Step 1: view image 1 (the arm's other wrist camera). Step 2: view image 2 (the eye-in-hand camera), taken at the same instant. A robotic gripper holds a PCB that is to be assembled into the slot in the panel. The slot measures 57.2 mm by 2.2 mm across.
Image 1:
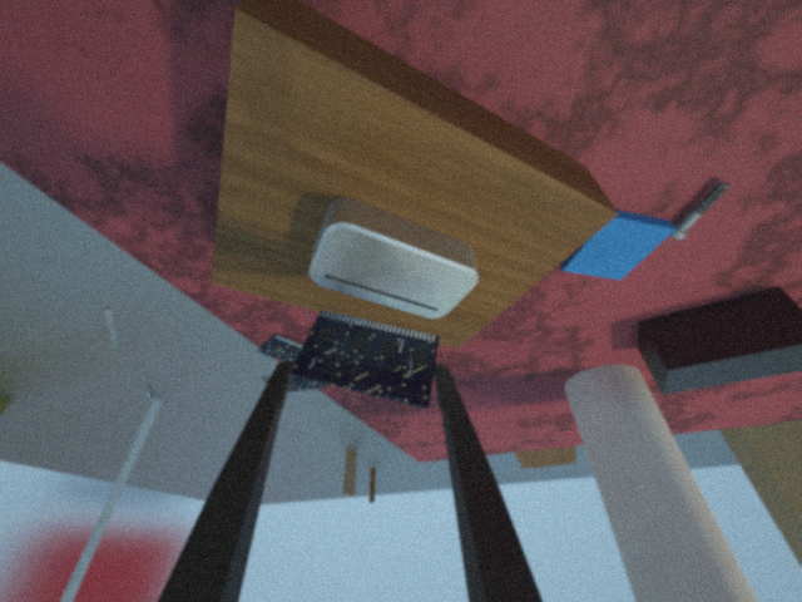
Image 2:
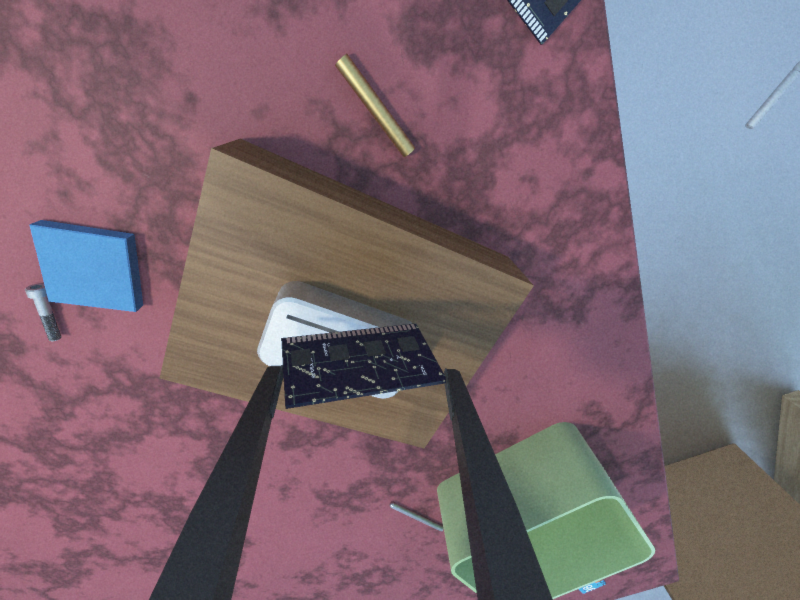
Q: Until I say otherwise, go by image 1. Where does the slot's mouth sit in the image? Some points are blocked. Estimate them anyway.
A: [384, 293]
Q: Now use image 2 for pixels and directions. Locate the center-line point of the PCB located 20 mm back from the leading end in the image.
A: [361, 363]
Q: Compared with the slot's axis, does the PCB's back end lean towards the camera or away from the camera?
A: away
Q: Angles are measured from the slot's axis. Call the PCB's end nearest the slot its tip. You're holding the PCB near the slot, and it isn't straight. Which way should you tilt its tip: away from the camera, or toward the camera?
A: away
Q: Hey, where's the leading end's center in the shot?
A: [351, 331]
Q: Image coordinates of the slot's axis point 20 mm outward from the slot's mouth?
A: [346, 364]
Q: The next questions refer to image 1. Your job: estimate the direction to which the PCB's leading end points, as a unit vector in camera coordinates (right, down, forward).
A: [0.21, -0.70, 0.69]
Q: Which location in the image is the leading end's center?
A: [379, 323]
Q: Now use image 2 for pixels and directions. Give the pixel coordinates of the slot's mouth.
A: [348, 336]
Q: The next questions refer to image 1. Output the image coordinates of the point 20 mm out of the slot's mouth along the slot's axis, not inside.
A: [384, 329]
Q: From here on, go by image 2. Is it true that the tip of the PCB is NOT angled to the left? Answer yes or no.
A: no
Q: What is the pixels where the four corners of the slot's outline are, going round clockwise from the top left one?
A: [288, 314], [405, 353], [404, 357], [286, 318]
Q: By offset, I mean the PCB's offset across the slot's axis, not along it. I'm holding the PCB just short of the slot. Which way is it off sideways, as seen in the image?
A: Right.
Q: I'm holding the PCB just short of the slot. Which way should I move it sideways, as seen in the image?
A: Left.
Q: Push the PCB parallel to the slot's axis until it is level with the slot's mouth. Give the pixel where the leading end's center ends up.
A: [352, 318]
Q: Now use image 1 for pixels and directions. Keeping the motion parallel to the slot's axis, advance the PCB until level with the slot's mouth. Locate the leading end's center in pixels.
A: [379, 306]
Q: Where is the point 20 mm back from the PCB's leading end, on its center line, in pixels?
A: [368, 358]
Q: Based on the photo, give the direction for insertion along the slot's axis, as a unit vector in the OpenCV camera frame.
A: [-0.01, -0.78, 0.63]
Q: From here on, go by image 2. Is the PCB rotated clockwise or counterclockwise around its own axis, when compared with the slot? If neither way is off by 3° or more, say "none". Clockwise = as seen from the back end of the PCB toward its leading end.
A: counterclockwise
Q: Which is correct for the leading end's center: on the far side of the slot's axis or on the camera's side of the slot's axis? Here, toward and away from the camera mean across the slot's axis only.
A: camera's side
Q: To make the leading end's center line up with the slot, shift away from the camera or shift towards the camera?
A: away
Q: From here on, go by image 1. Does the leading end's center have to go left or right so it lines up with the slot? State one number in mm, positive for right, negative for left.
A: 2.1
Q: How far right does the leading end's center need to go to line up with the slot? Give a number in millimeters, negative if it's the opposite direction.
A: 2.1
